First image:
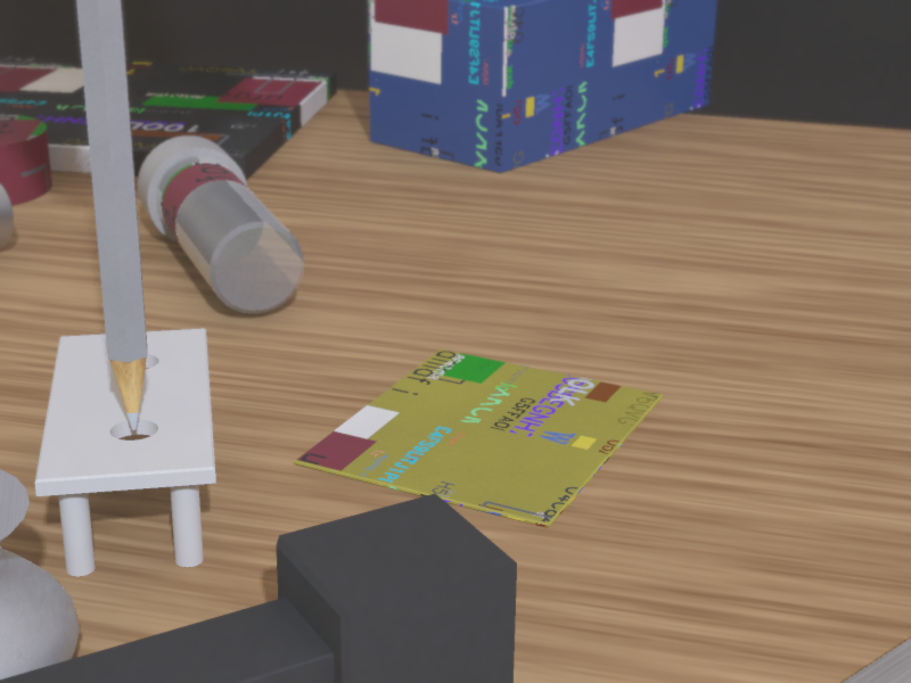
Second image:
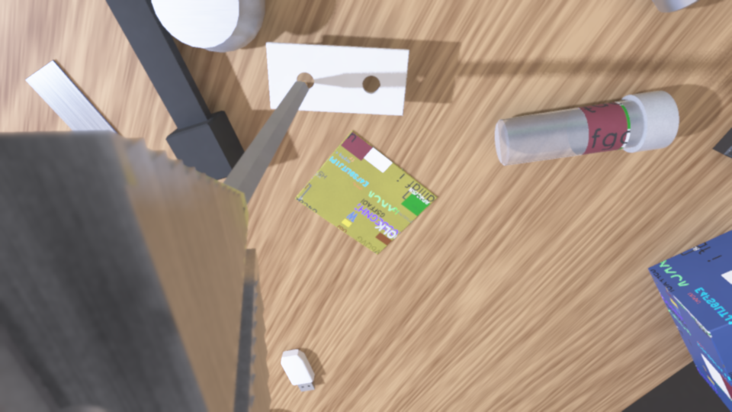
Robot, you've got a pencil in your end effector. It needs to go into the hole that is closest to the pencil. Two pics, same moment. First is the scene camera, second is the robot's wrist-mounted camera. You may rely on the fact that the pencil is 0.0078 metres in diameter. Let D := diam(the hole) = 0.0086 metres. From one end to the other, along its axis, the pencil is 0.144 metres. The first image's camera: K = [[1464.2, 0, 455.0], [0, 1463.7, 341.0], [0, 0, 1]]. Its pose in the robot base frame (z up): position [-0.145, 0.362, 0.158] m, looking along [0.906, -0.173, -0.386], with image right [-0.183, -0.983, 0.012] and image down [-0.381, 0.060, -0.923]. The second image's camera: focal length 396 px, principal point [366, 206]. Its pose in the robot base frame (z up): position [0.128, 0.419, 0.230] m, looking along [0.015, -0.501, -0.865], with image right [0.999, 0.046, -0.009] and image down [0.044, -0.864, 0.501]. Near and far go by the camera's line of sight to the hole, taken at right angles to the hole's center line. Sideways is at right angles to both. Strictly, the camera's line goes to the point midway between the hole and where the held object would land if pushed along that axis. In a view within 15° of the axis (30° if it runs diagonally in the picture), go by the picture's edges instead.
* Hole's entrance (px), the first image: [134, 429]
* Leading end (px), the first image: [134, 429]
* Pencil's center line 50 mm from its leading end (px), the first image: [112, 160]
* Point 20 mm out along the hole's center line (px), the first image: [125, 327]
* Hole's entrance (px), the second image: [305, 81]
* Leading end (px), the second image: [305, 81]
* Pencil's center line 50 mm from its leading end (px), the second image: [285, 113]
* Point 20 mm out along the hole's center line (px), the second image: [298, 92]
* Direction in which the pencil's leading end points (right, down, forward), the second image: [0.01, -0.50, 0.87]
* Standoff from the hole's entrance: 0.2 mm
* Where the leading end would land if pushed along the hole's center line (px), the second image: [305, 81]
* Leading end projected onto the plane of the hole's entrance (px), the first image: [134, 429]
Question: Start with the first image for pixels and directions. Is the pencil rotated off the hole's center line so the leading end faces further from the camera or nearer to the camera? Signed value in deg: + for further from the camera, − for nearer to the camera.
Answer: 0
